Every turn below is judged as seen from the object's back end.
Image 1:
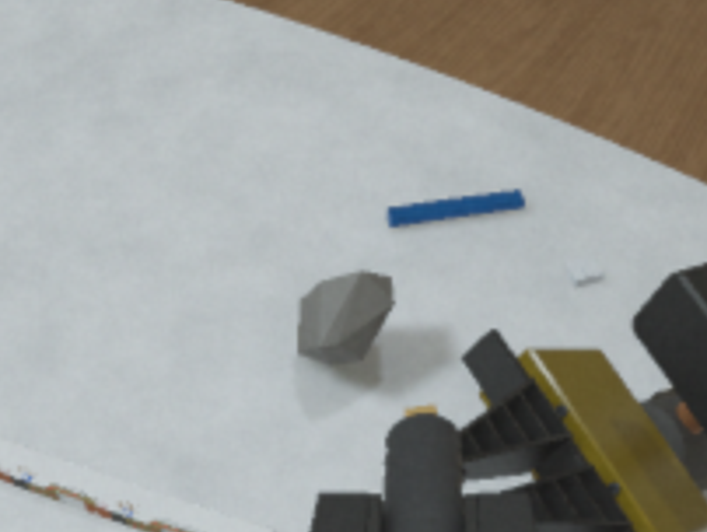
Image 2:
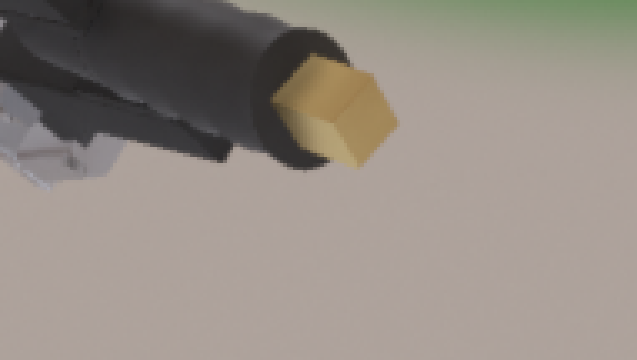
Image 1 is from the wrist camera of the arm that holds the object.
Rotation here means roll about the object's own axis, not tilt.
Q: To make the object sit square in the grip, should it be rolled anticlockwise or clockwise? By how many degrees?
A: clockwise, 9.8 deg
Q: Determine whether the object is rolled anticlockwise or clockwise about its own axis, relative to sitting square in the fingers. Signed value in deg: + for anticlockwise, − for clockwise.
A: 9.8
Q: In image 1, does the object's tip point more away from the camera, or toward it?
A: away
